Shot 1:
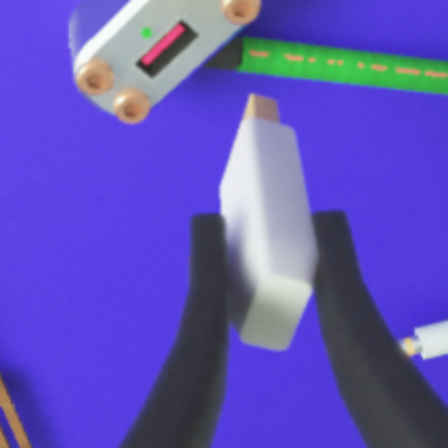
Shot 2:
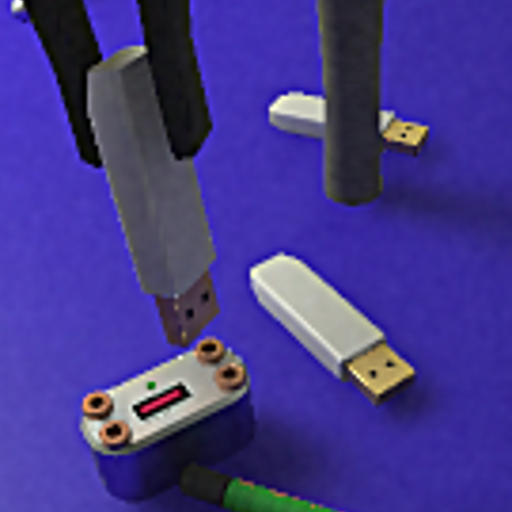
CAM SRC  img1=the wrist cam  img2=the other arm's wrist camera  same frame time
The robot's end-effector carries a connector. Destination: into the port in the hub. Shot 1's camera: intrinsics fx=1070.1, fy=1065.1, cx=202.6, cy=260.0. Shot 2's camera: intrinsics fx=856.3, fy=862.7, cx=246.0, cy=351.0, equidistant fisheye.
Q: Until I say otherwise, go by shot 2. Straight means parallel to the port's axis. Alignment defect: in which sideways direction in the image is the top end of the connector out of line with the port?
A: Left

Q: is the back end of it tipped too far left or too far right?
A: left

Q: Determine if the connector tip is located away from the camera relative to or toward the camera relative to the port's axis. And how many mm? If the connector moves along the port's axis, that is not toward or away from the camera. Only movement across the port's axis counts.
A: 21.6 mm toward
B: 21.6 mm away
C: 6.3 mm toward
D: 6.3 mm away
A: C

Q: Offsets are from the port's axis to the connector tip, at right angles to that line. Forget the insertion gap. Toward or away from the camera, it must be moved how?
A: Away from the camera

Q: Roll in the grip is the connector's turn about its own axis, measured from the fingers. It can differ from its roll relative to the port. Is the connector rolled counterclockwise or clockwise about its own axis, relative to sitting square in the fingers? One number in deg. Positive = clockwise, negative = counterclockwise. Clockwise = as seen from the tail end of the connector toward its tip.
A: 17.0

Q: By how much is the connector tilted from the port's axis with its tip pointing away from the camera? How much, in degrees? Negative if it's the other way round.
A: -10.2

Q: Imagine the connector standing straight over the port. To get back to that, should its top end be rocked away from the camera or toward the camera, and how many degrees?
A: Toward the camera, 10.2 degrees.

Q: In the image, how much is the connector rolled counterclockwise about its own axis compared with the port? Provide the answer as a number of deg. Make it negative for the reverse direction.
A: 30.4

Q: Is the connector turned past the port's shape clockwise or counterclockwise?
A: counterclockwise

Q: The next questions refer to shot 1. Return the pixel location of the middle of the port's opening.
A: (166, 49)

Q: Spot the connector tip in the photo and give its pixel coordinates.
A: (253, 128)

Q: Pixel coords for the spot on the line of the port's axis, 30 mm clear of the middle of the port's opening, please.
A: (189, 139)

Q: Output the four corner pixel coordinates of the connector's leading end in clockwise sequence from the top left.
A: (251, 92), (277, 99), (255, 162), (230, 155)

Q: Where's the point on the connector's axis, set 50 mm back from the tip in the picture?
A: (273, 296)

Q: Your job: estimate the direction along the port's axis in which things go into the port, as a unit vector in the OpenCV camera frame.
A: [-0.15, -0.64, 0.76]

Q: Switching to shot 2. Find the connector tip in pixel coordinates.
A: (194, 328)

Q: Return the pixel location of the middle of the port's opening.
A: (161, 401)

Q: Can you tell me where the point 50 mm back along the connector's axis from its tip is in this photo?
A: (127, 80)

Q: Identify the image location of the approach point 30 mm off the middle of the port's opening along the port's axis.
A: (137, 300)

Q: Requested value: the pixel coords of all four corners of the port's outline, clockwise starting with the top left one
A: (131, 406), (181, 382), (192, 396), (141, 421)

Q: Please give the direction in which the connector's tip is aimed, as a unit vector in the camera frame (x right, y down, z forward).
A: [0.19, 0.78, 0.60]

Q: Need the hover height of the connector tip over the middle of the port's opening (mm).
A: 25.8 mm

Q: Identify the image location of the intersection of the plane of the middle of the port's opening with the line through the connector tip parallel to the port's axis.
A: (210, 414)

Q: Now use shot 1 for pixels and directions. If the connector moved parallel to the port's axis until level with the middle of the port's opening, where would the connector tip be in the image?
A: (227, 53)
